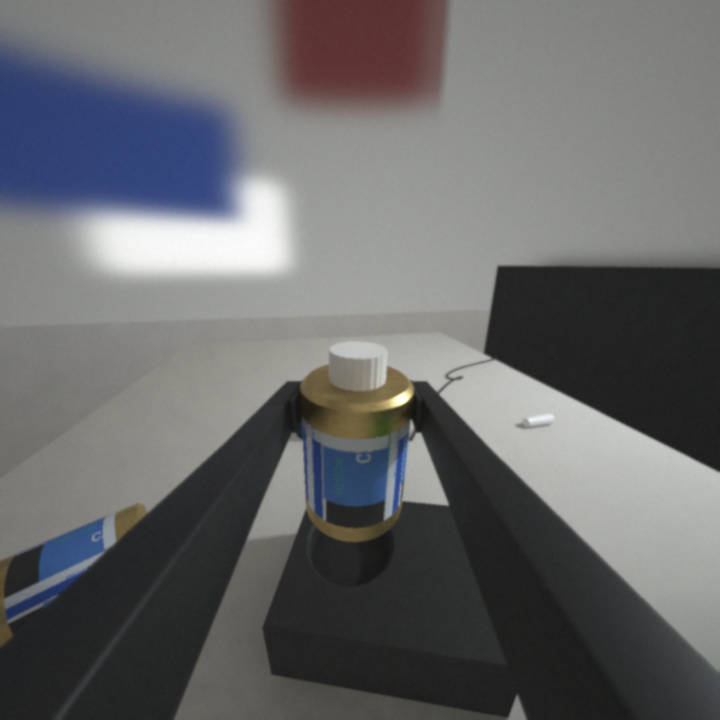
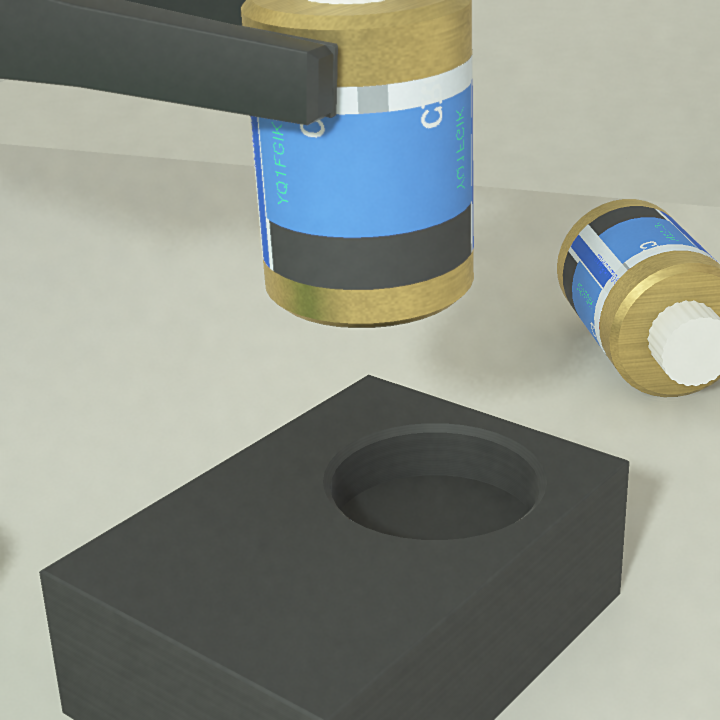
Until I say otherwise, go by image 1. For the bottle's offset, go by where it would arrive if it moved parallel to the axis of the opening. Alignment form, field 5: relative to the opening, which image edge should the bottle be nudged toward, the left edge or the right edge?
Left edge
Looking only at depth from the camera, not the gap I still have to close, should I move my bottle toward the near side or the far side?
Toward the far side.
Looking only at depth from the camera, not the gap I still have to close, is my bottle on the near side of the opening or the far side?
It's on the near side.
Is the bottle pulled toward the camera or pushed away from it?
pulled
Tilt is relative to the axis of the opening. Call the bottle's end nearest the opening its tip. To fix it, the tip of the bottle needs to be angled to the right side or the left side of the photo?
It needs to be angled to the right side.
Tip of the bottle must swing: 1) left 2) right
2
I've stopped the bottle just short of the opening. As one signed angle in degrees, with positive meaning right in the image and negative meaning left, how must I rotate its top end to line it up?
-2°
